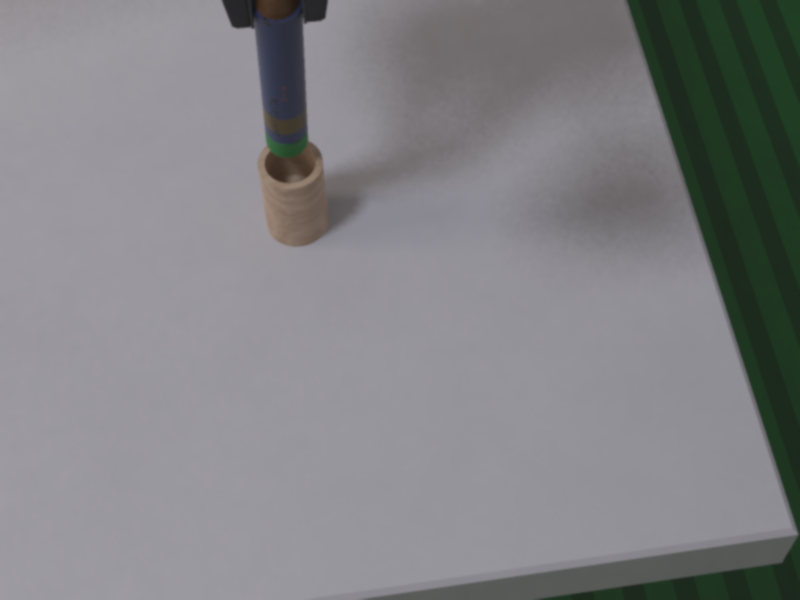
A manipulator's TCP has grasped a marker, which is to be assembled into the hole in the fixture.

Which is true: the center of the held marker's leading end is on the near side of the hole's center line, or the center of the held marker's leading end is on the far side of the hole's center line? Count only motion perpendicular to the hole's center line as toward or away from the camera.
Far side
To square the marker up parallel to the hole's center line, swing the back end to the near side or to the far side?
Far side
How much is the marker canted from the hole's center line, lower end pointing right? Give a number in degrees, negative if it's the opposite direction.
-2
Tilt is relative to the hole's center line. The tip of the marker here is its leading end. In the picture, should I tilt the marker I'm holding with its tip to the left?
No
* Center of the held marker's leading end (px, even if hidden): (287, 140)
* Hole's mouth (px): (290, 162)
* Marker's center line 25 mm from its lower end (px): (284, 104)
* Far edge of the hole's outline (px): (287, 142)
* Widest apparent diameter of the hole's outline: 52 px
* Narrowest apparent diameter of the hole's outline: 41 px
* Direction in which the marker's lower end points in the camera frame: [-0.04, 0.40, 0.92]
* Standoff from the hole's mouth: 7.8 mm
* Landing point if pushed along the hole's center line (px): (288, 153)
